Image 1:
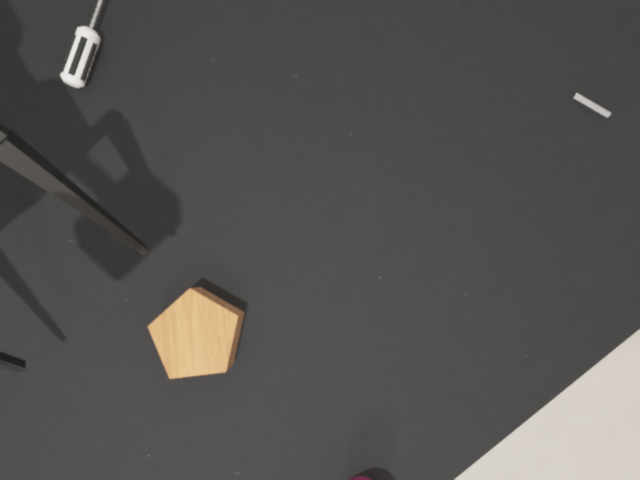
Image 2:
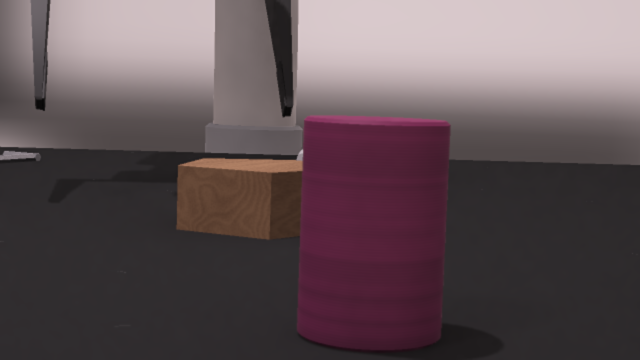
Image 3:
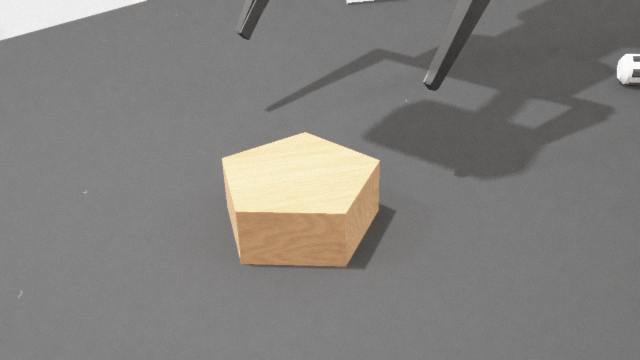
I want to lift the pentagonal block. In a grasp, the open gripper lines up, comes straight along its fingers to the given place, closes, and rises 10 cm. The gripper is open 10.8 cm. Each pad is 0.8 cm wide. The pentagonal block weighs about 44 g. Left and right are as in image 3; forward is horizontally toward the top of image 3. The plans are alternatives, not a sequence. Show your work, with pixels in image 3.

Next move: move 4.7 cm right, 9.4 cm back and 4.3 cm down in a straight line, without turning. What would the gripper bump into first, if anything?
Path of the gripper's tip: (327, 59) to (450, 250)
Height above the table: 4.5 cm to 0.2 cm
After 8.2 cm, a finger hits the pentagonal block at (305, 149).
Answer: The pentagonal block

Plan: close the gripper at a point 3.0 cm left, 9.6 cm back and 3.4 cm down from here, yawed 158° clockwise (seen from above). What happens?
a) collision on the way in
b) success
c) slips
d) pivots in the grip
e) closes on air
Open fingertips: (129, 220) and (392, 259)
Their height above the table: 1.0 cm
Way in: clear.
The fingers overlap it by 0.9 cm from their tips.
They meet a corner or a slope.
That's too steep for friction to hold.
Answer: c

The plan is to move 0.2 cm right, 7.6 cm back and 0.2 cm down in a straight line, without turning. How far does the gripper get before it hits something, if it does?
Path of the gripper's tip: (327, 59) to (333, 139)
Height above the table: 4.5 cm to 4.3 cm
Nothing is in the way.
Answer: All the way

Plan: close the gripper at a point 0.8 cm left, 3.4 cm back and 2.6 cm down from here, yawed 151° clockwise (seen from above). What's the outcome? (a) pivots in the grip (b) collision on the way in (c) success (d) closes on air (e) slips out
Open fingertips: (198, 135) and (431, 149)
Their height above the table: 1.9 cm
Way in: clear.
The fingers overlap it by 1.3 cm from their tips.
They meet a corner or a slope.
That's too steep for friction to hold.
Answer: e

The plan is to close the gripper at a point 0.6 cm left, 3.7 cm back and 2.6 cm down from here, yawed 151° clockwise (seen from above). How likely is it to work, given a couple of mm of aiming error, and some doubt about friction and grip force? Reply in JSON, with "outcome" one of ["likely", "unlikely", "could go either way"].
Open fingertips: (201, 138) and (436, 152)
Their height above the table: 1.9 cm
Way in: clear.
The fingers overlap it by 1.3 cm from their tips.
They meet a corner or a slope.
That's too steep for friction to hold.
Answer: {"outcome": "unlikely"}

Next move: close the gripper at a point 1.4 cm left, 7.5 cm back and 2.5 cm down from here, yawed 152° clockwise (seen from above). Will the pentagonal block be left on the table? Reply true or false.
Open fingertips: (170, 178) and (431, 198)
Their height above the table: 2.0 cm
Way in: clear.
The fingers overlap it by 1.1 cm from their tips.
Width at the pads: 5.8 cm
Once gripped, the pads press on it about 20° from head-on.
Weight: about 44 g
Center of mass: (298, 198)
The pads can hold that.
Answer: false

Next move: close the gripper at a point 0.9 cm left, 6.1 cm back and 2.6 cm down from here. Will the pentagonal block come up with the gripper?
Open fingertips: (218, 138) and (419, 216)
Their height above the table: 1.8 cm
Way in: clear.
The fingers overlap it by 1.3 cm from their tips.
Width at the pads: 5.3 cm
Once gripped, the pads press on it about 20° from head-on.
Weight: about 44 g
Center of mass: (298, 198)
The pads can hold that.
Answer: Yes.

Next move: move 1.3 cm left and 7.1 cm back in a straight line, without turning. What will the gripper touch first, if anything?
Path of the gripper's tip: (327, 59) to (296, 129)
Height above the table: 4.5 cm to 4.5 cm
Nothing is in the way.
Answer: Nothing
